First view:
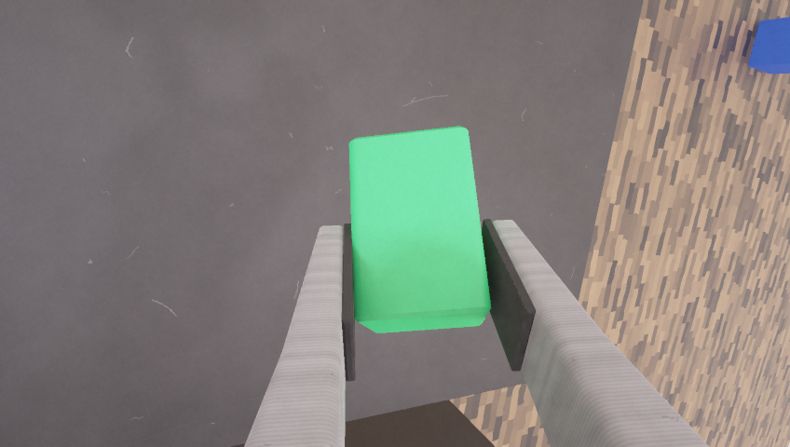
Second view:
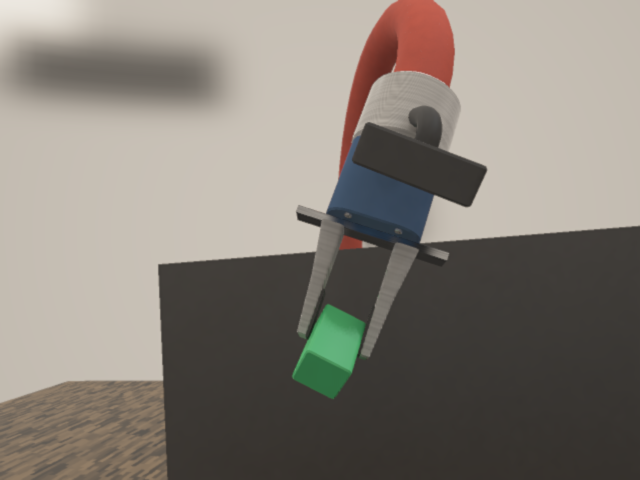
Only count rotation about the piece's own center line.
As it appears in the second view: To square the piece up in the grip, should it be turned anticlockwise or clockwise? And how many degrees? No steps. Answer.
anticlockwise, 10°

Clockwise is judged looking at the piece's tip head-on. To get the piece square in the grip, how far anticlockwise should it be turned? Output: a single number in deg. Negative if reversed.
+10
